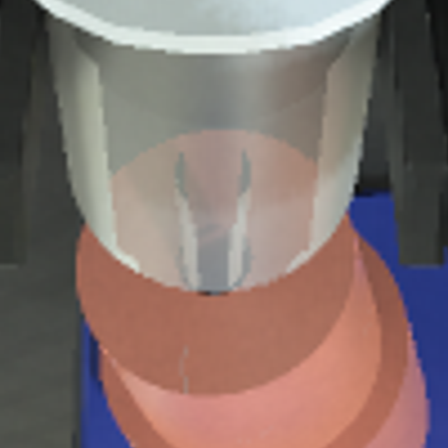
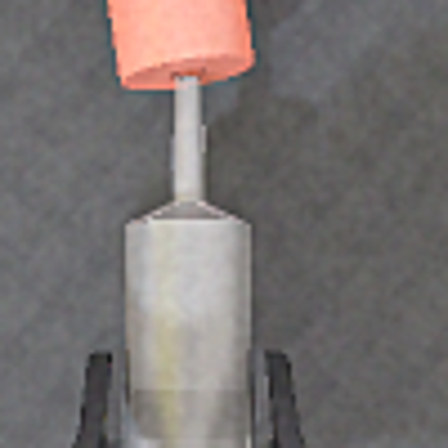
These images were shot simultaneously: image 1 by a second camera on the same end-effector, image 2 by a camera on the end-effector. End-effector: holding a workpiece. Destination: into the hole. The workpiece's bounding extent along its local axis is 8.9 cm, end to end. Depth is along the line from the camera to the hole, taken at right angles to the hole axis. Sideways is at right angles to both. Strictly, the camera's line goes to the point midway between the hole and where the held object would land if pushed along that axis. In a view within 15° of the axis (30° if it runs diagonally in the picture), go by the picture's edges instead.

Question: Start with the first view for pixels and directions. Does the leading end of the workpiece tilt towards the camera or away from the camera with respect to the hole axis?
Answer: away
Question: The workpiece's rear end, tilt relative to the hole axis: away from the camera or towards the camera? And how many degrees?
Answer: towards, 4 deg
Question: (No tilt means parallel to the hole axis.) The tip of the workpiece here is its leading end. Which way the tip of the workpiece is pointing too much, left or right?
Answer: It points too much to the left.
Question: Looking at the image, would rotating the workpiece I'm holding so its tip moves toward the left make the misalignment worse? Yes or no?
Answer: Yes
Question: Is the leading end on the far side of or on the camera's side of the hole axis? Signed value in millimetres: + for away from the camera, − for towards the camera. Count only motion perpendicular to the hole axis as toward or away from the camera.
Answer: -1
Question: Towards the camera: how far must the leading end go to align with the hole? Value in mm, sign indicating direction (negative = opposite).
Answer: -1
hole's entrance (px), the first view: (214, 259)
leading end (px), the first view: (213, 267)
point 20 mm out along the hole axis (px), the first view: (162, 143)
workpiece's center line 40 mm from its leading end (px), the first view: (213, 11)
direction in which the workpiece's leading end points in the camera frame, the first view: [0.00, 0.42, 0.91]
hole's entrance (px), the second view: (187, 73)
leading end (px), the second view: (188, 79)
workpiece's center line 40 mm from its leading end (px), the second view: (188, 367)
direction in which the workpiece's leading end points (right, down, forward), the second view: [0.00, -1.00, 0.02]
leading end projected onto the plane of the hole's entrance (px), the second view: (187, 71)
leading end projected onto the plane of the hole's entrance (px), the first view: (215, 273)
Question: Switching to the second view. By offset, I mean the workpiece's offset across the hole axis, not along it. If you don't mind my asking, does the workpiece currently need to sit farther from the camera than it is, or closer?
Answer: farther
